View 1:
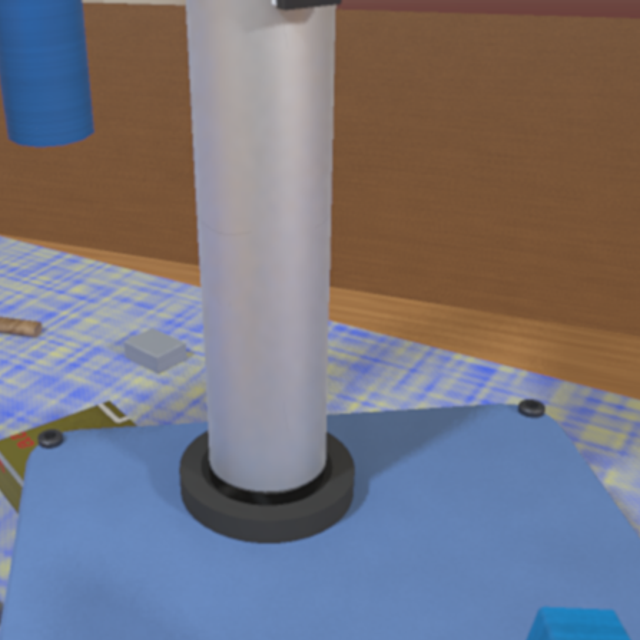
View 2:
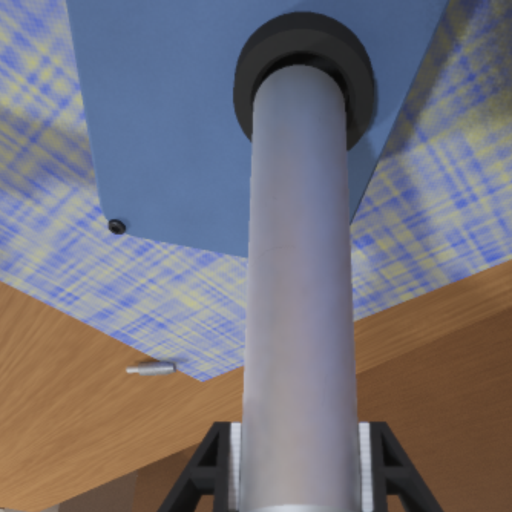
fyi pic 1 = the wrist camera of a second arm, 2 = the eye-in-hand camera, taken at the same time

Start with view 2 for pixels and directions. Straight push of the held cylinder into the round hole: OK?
Not yet. Tilt the held cylinder's rear end 2.5 deg left, pivoting on its tip. Move the held cylinder 1 mm right. Then slide it straight in.
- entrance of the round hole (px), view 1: (266, 464)
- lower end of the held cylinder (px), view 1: (267, 465)
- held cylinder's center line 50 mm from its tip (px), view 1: (264, 249)
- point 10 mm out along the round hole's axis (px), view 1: (266, 427)
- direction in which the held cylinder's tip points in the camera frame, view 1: [0.07, 0.86, 0.50]
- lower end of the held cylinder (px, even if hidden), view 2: (299, 107)
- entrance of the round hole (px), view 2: (303, 106)
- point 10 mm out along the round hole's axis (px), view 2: (301, 133)
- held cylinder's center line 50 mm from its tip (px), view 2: (299, 256)
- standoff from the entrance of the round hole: 1 mm
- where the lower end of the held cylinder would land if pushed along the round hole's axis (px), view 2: (299, 105)
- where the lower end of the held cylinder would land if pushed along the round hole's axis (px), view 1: (267, 467)

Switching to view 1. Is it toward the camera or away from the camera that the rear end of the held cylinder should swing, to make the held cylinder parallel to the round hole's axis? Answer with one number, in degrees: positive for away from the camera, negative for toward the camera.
-2.3

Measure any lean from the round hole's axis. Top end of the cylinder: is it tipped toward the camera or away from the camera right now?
away

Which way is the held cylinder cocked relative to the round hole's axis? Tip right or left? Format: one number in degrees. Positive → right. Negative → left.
1.0

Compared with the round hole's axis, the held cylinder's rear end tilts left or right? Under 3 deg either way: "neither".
neither
